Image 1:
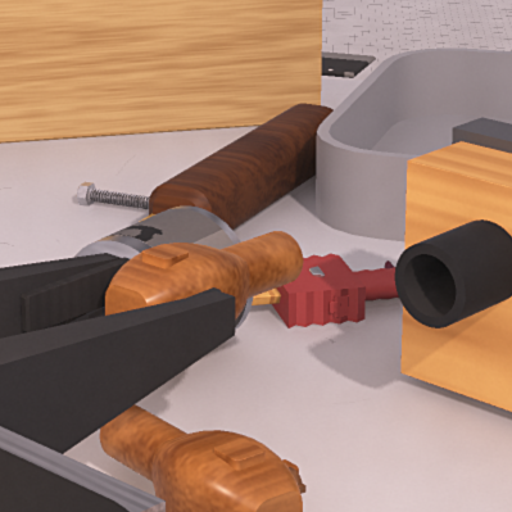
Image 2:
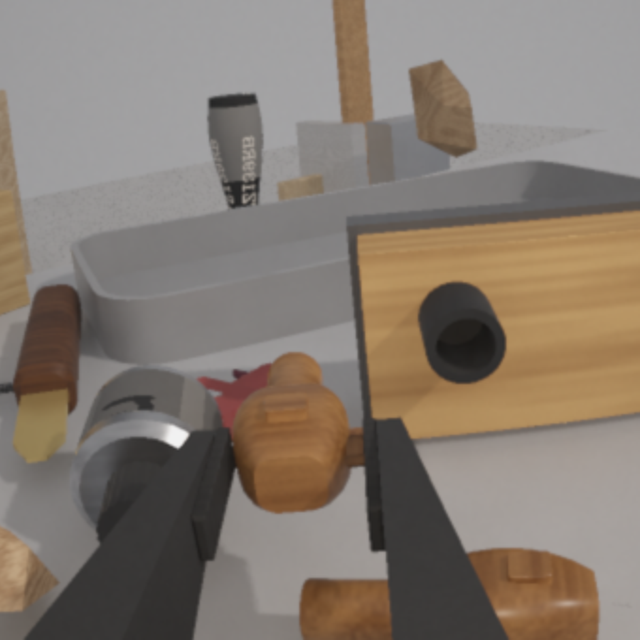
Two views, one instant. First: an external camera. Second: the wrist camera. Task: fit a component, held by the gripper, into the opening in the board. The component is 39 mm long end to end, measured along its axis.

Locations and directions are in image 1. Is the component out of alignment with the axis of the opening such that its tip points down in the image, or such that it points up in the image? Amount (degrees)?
down, 1 degree

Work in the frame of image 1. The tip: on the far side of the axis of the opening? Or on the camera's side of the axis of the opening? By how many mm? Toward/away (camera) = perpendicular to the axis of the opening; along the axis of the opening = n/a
far side, 27 mm

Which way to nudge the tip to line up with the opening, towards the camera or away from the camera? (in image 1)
towards

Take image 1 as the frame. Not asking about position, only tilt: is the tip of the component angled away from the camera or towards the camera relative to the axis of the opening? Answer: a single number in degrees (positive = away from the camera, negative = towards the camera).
+3

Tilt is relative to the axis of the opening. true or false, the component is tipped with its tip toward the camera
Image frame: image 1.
false

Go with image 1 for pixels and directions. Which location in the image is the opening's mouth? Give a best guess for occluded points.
(429, 285)

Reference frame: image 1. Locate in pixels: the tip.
(283, 256)

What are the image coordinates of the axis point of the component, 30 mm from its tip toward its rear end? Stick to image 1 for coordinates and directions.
(165, 298)

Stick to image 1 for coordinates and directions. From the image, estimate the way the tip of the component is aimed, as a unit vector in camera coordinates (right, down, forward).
[0.69, -0.22, 0.68]

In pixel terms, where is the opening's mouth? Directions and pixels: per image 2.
(466, 347)

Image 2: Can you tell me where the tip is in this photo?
(295, 376)

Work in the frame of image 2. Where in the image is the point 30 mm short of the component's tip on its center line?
(292, 454)

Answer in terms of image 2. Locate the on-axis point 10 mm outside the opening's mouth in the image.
(474, 369)

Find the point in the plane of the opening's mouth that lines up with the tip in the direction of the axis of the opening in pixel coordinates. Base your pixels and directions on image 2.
(295, 371)

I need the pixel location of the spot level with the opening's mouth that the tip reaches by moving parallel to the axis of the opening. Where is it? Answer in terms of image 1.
(290, 253)

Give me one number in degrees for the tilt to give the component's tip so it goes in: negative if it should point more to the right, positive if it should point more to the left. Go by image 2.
-3°
